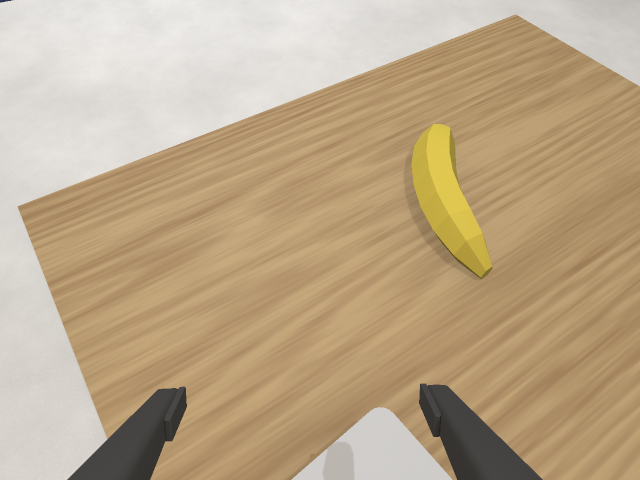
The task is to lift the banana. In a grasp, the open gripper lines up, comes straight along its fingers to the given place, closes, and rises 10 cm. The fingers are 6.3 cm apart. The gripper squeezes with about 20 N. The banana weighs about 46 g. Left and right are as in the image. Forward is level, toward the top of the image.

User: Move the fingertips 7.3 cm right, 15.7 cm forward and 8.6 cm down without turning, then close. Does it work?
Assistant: Yes
